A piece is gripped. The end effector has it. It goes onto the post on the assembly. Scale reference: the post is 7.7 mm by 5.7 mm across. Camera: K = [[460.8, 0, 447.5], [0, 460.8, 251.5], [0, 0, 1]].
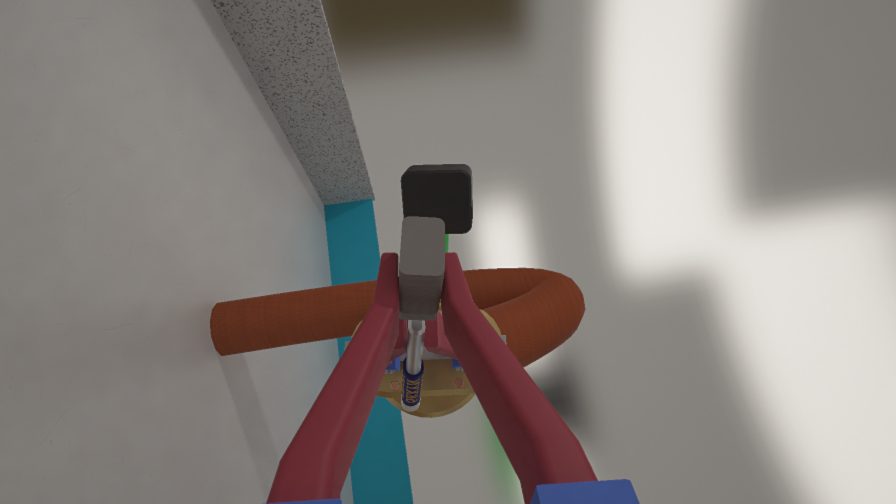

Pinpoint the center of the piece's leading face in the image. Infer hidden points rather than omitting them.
(418, 301)
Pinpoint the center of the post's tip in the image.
(416, 323)
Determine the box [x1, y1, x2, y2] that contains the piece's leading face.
[398, 283, 436, 321]
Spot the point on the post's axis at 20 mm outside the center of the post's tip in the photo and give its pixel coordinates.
(419, 291)
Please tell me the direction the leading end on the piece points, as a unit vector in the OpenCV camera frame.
[-0.09, 0.60, 0.79]
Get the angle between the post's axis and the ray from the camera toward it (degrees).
28°
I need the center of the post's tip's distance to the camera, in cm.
15.5 cm
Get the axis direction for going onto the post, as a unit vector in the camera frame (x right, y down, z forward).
[-0.09, 0.60, 0.79]
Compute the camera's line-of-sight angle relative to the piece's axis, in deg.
31°
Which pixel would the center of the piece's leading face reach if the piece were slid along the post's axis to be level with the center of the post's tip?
(416, 319)
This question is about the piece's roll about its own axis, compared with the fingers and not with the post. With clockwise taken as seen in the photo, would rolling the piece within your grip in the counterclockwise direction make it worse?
No
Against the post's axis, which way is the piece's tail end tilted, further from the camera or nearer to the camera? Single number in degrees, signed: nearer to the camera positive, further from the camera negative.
0
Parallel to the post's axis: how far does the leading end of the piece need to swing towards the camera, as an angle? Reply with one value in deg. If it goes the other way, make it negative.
0
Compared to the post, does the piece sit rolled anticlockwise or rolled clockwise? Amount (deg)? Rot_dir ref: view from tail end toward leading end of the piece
clockwise, 4°
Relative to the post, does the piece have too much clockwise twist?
Yes.
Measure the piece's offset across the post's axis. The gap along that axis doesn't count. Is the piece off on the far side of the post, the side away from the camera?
Yes
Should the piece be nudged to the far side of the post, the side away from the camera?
No
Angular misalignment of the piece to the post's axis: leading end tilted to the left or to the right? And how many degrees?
0°
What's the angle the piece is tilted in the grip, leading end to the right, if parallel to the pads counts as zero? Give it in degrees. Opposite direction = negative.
0
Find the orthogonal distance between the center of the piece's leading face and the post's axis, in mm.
2 mm
